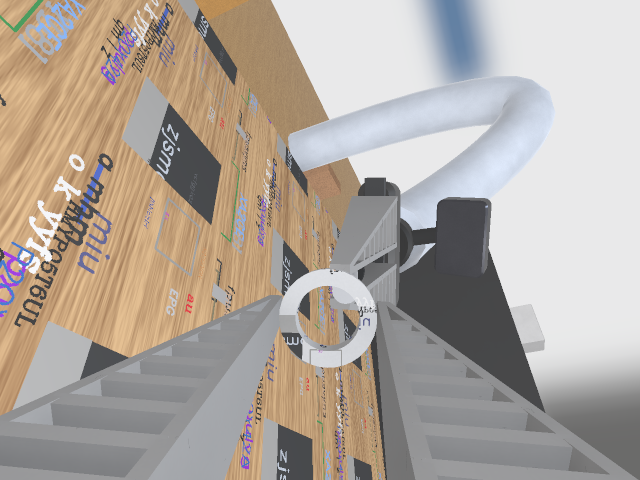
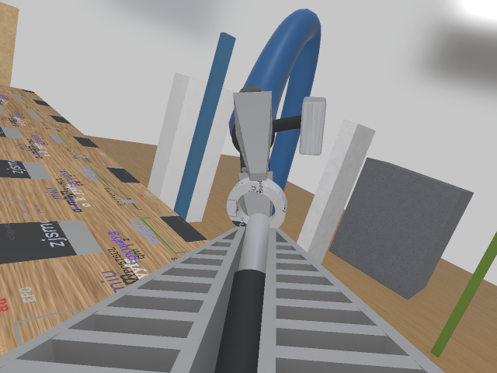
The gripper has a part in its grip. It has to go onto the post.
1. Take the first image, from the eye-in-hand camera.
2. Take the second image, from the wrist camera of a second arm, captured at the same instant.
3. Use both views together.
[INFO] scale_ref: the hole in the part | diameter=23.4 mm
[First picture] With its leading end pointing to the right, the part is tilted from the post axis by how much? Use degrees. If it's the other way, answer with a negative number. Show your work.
Leading end at (328, 314)
10 mm back along its center line: (327, 319)
If it were straight, that would be at (326, 322)
The difference has a component of 0.6 px to the right
At about 2.8 px/mm, that's 0.6 / 2.8 = 0.2 mm
Its tail end leans asin(0.2 / 10) = 1° that way, so its leading end points to the left
Answer: -1
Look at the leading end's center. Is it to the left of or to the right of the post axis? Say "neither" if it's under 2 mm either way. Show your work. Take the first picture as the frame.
Leading end at (328, 314), post at (345, 291)
Gap along the axis ≈ 24.4 mm
Pushed straight on, it lands at (332, 298)
Its miss has a component of 13.1 px to the left
Scale that way ≈ 2.28 px/mm
Offset = 13.1 / 2.28 = 5.7 mm
Answer: Left
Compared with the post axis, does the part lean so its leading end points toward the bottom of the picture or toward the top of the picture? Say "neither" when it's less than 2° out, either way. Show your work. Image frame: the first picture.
Leading end at (328, 314)
10 mm back along its center line: (327, 319)
If it were straight, that would be at (326, 322)
The difference has a component of 3.6 px toward the top of the picture
At about 2.73 px/mm, that's 3.6 / 2.73 = 1.3 mm
Its tail end leans asin(1.3 / 10) = 7° that way, so its leading end points toward the bottom of the picture
Answer: Down
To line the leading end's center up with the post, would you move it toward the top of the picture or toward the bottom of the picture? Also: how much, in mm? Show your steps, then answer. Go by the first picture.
Leading end at (328, 314), post at (345, 291)
Gap along the axis ≈ 24.4 mm
Pushed straight on, it lands at (332, 298)
Its miss has a component of 7.6 px toward the bottom of the picture
Scale that way ≈ 2.23 px/mm
Offset = 7.6 / 2.23 = 3.4 mm
Answer: Up, 3.4 mm
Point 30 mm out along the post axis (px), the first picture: (343, 310)
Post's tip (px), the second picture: (258, 223)
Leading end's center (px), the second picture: (255, 209)
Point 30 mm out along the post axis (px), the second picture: (261, 197)
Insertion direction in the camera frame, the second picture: [-0.09, 0.41, -0.91]
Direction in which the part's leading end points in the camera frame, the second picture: [-0.22, 0.42, -0.88]
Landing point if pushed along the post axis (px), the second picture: (251, 232)
